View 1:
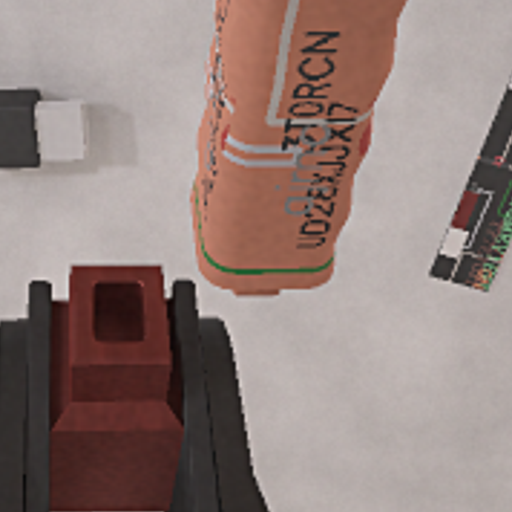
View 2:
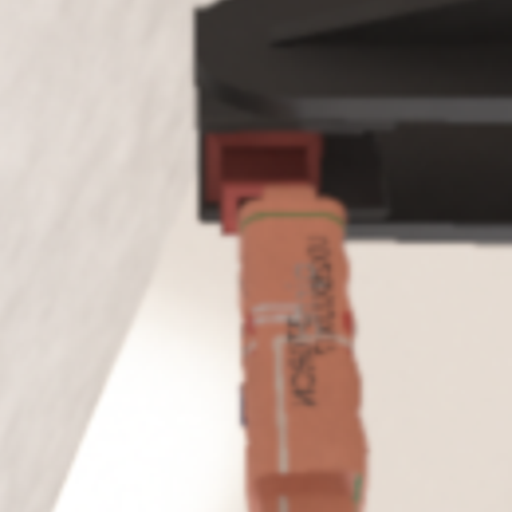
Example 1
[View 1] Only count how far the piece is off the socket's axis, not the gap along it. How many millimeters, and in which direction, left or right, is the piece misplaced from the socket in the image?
9 mm, right
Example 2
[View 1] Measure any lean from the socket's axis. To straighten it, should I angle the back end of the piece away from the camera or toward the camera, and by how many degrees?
Away from the camera, 2 degrees
